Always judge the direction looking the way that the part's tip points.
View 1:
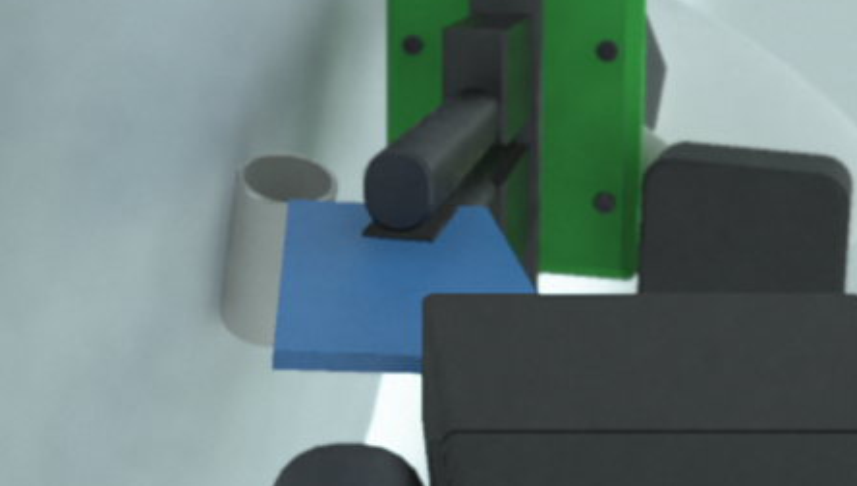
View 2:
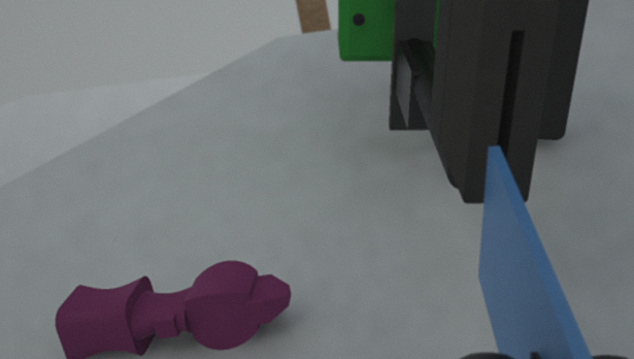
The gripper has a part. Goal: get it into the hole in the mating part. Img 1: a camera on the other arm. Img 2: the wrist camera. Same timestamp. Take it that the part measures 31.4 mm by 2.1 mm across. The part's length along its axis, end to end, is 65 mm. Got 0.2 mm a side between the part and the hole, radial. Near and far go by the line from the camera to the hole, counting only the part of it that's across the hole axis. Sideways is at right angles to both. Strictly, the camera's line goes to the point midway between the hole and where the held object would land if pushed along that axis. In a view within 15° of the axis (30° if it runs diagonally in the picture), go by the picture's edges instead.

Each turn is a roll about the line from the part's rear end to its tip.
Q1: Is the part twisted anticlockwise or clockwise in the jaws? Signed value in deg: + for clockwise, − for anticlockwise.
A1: -3
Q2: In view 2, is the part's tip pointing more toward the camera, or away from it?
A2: Away
